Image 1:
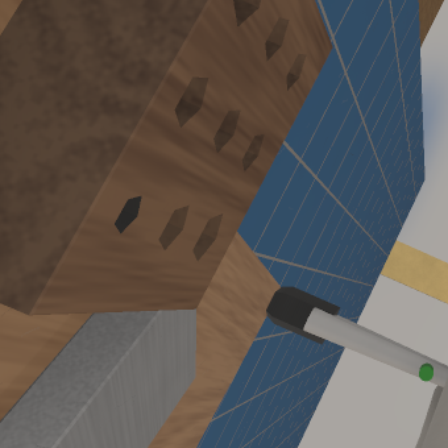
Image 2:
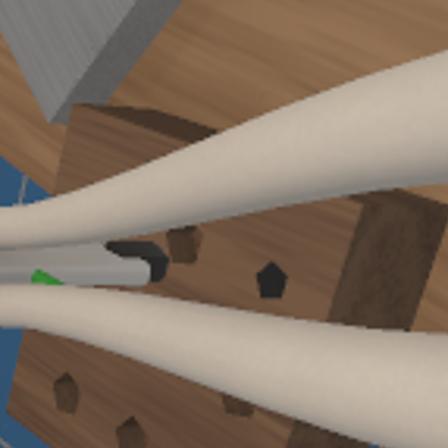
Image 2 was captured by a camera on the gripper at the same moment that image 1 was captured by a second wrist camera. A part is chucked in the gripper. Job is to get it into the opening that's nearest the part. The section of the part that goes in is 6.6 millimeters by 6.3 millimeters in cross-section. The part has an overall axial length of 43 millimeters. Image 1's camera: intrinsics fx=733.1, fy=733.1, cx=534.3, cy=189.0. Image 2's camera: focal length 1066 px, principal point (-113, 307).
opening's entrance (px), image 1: (128, 213)
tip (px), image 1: (273, 301)
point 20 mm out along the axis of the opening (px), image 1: (245, 264)
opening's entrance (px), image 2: (271, 282)
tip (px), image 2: (157, 263)
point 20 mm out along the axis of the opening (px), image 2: (185, 284)
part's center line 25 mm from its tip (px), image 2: (30, 265)
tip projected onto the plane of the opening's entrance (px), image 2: (274, 260)
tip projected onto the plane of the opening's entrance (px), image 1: (119, 234)
